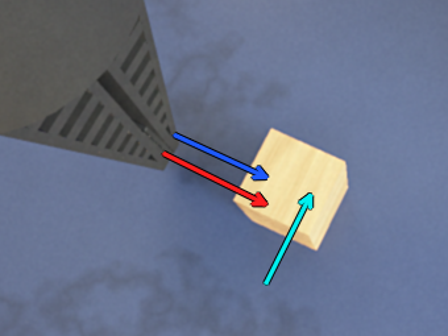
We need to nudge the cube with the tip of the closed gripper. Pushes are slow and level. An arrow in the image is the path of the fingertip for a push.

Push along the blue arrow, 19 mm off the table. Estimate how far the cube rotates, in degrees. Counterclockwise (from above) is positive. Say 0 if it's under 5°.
0

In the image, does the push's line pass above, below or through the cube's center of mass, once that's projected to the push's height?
Through it

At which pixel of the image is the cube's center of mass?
(295, 193)

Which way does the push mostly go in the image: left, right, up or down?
right

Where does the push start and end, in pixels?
From (175, 135) to (265, 177)
